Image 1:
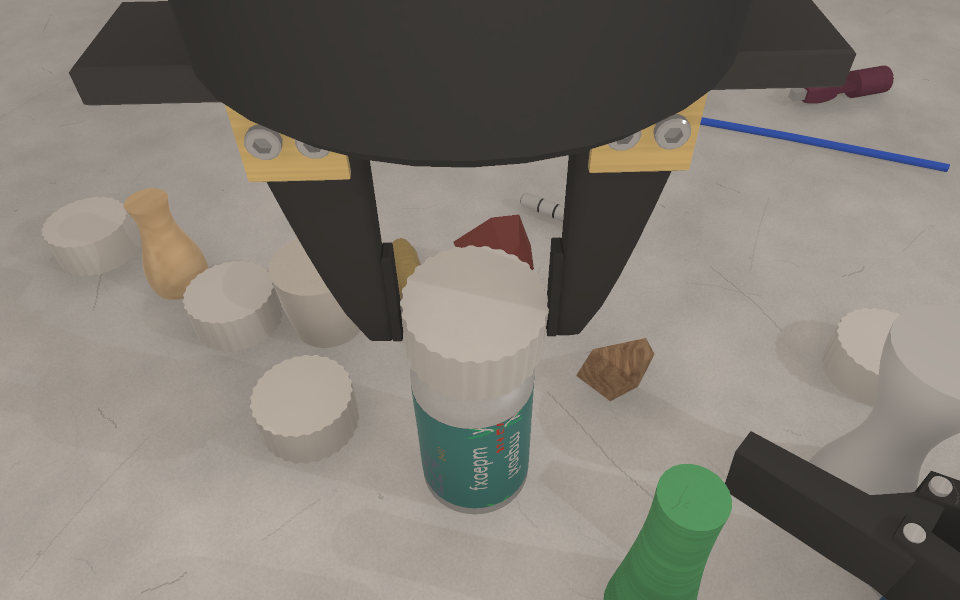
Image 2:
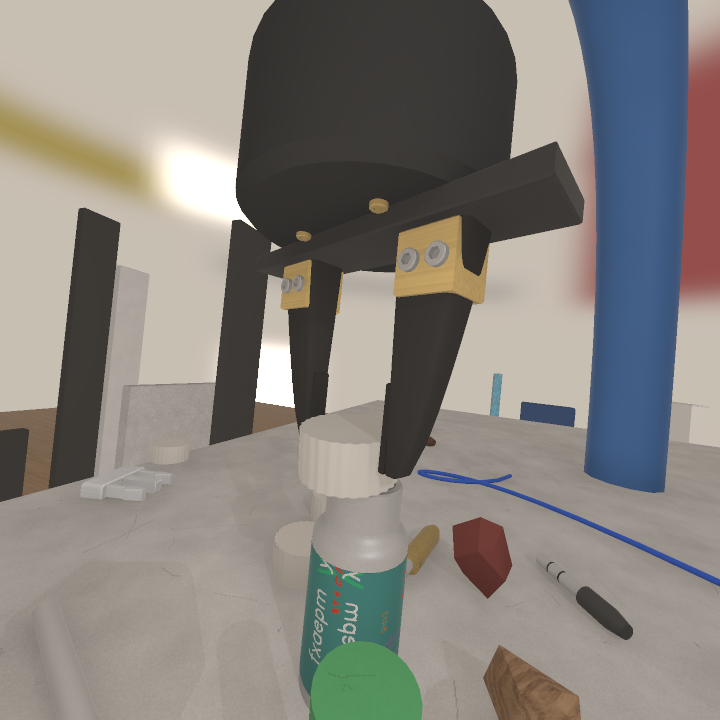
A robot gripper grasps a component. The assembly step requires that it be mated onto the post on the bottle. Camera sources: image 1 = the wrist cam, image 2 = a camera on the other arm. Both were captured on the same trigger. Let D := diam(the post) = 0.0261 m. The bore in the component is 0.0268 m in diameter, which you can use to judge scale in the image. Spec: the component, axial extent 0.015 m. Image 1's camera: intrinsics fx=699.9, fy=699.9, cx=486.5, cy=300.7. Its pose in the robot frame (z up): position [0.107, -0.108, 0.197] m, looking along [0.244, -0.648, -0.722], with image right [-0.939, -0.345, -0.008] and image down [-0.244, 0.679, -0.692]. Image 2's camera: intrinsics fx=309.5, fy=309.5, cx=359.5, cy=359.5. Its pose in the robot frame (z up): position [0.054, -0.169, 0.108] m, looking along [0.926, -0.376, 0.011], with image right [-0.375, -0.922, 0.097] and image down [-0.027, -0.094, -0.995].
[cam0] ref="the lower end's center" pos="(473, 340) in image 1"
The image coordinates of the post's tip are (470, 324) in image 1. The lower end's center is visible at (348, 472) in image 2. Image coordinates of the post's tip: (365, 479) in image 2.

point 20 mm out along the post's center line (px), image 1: (468, 265)
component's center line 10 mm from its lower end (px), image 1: (474, 315)
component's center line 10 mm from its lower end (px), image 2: (349, 442)
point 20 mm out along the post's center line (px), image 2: (371, 422)
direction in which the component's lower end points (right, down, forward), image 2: [-0.05, 1.00, 0.09]
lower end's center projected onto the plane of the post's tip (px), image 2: (347, 485)
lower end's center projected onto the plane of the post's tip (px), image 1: (474, 353)
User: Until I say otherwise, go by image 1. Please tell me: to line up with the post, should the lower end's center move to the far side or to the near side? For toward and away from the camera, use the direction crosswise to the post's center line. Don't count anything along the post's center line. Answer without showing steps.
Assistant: far side
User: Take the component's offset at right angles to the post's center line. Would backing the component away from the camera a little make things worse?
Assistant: No
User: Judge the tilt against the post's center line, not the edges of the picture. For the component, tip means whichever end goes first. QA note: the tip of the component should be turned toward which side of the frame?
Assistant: Right
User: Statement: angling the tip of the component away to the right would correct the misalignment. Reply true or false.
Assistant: true
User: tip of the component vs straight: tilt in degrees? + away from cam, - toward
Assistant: +6°
